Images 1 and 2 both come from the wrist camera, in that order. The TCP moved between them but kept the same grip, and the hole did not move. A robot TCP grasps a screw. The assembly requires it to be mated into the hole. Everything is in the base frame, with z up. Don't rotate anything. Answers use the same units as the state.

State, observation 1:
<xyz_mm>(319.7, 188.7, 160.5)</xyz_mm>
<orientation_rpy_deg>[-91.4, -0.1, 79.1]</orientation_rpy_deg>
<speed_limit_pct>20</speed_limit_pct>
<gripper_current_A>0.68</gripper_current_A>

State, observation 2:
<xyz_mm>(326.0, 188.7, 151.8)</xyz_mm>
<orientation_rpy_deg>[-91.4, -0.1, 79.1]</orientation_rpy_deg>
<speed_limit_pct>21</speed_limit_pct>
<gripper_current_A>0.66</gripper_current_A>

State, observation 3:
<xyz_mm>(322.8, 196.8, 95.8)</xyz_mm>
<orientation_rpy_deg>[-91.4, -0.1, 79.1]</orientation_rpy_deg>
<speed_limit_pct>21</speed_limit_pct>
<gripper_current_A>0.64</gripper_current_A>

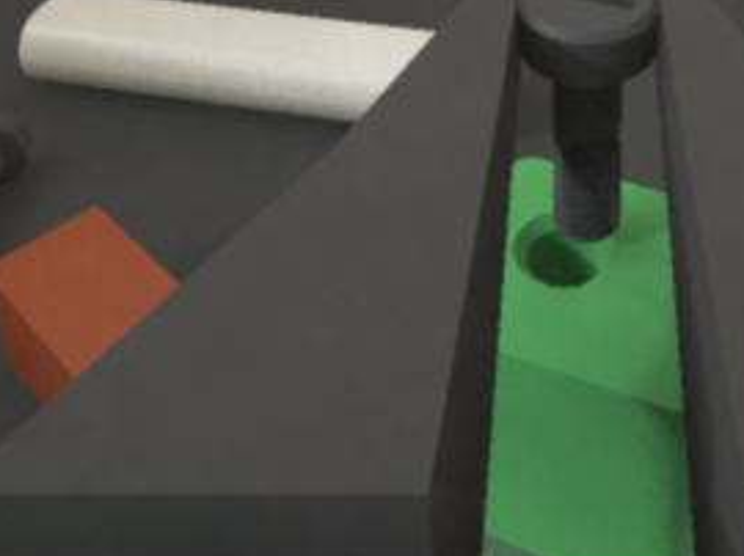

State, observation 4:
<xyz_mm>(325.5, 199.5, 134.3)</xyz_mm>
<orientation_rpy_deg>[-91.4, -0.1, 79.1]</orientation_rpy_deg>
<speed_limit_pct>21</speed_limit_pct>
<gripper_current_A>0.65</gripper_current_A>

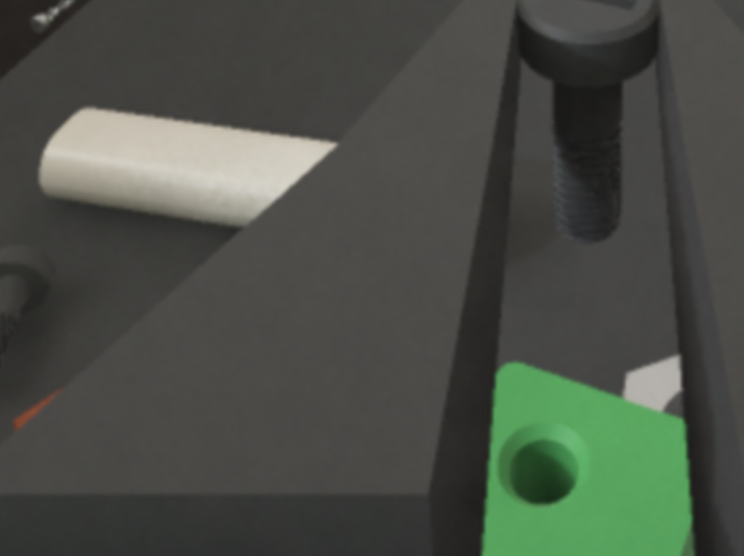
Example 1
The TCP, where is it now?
(325.5, 199.5, 134.3)
